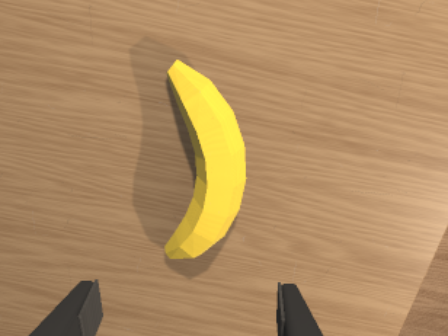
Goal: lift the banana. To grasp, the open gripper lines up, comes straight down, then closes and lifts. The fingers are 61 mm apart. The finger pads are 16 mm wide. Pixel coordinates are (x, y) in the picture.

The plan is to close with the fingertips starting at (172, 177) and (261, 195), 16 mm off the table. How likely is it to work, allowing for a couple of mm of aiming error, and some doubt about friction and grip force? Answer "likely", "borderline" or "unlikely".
borderline
